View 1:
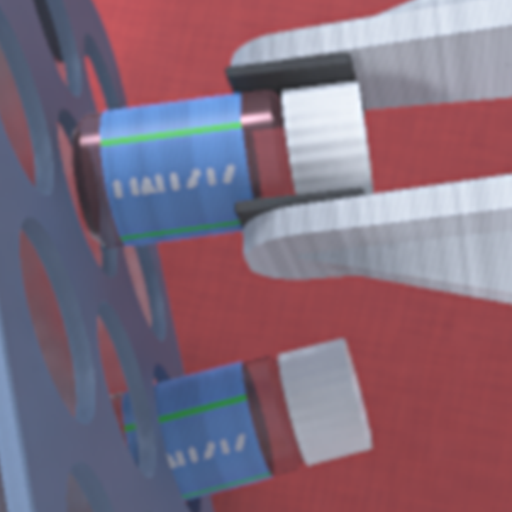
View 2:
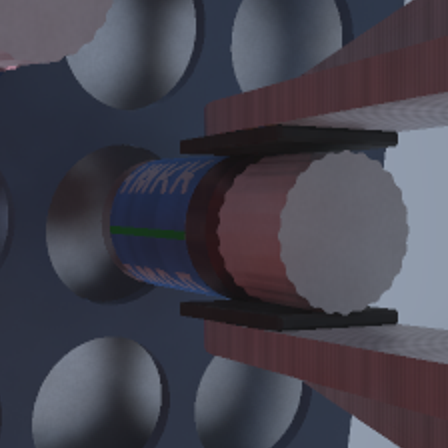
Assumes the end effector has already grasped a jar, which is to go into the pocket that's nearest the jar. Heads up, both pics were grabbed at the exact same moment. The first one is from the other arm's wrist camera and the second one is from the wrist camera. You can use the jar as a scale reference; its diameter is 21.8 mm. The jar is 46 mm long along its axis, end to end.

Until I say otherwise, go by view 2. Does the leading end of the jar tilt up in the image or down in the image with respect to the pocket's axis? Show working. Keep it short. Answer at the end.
Leading end at (150, 221)
30 mm back along its center line: (262, 228)
If it were straight, that would be at (267, 250)
The difference has a component of 20.4 px up in the image
At about 6.95 px/mm, that's 20.4 / 6.95 = 2.9 mm
Its tail end leans asin(2.9 / 30) = 6° that way, so its leading end points down in the image
Final answer: Down

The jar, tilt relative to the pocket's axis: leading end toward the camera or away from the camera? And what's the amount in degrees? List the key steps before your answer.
Leading end at (150, 221)
30 mm back along its center line: (262, 228)
If it were straight, that would be at (267, 250)
The difference has a component of 9.7 px toward the camera
At about 5.45 px/mm, that's 9.7 / 5.45 = 1.8 mm
Its tail end leans asin(1.8 / 30) = 3° that way, so its leading end points away from the camera
Final answer: 3° away

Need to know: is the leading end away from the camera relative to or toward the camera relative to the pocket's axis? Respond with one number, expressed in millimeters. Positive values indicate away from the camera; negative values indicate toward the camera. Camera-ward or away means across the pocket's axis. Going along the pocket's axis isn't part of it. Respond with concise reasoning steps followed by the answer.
View 2: leading end at (150, 221), pocket at (119, 225)
View 1: leading end at (86, 183), pocket at (88, 193)
Let g be the gap along the axis, d the offset away from view 2's camera, and s the offset downward in view 2
s ≈ -2.2 mm
In view 2 it looks 5.1 mm out along the axis: 0.54 g + 0.84 d + 0.01 s = 5.1
In view 1 it looks 0.1 mm out along the axis: 0.98 g - 0.14 d + 0.11 s = 0.1
Solving: g = 1.1 mm, d = 5.4 mm
Final answer: 5.4
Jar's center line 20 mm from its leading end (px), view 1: (210, 167)
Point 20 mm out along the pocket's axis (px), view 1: (206, 164)
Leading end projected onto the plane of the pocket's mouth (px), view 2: (146, 220)
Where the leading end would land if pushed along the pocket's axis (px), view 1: (79, 185)
